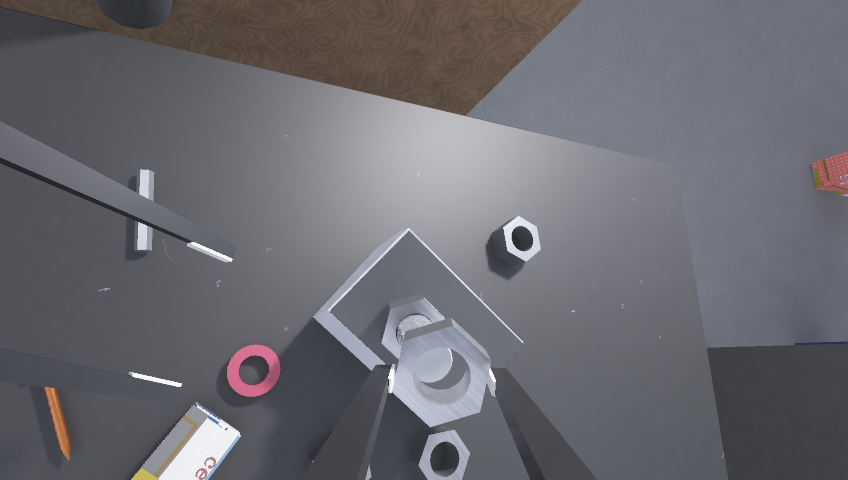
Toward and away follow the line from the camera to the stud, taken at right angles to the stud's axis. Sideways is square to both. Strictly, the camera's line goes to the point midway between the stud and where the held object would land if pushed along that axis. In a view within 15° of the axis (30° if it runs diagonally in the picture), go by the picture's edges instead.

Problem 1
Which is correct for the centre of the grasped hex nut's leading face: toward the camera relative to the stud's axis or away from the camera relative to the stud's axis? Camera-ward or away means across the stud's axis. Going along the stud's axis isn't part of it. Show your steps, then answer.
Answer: Leading end at (440, 363), stud at (430, 361)
Gap along the axis ≈ 12.4 mm
Pushed straight on, it lands at (434, 354)
Its miss has a component of 3.8 px toward the camera
Scale that way ≈ 2.31 px/mm
Offset = 3.8 / 2.31 = 1.6 mm
=> Toward
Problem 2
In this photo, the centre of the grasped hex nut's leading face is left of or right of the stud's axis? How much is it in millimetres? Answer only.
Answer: 3.2 mm right
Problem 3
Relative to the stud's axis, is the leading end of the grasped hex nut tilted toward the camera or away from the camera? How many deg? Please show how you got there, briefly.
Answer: Leading end at (440, 363)
10 mm back along its center line: (441, 370)
If it were straight, that would be at (445, 371)
The difference has a component of 2.9 px toward the camera
At about 2.61 px/mm, that's 2.9 / 2.61 = 1.1 mm
Its rear end leans asin(1.1 / 10) = 6° that way, so its leading end points away from the camera
=> 6° away
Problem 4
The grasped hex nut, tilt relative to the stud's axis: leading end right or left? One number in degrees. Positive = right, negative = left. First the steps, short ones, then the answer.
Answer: Leading end at (440, 363)
10 mm back along its center line: (441, 370)
If it were straight, that would be at (445, 371)
The difference has a component of 3.2 px left
At about 2.72 px/mm, that's 3.2 / 2.72 = 1.2 mm
Its rear end leans asin(1.2 / 10) = 7° that way, so its leading end points right
=> 7
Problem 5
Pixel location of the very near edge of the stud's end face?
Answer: (420, 342)
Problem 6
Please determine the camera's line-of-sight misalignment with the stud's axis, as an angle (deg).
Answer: 20
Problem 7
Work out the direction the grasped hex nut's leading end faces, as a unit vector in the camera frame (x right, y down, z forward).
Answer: [0.02, 0.00, 1.00]
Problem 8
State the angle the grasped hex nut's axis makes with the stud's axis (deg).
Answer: 9
